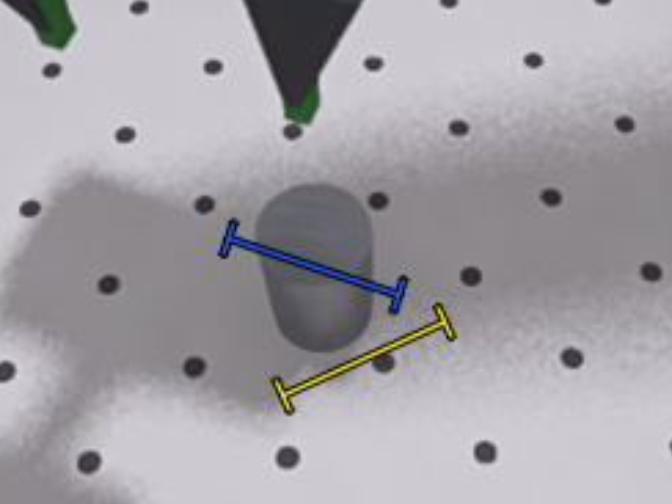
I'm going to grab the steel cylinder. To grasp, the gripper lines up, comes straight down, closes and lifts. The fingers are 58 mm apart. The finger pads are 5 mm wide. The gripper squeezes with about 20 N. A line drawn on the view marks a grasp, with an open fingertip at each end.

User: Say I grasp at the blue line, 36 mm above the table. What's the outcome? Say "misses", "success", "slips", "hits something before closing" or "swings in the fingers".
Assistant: success
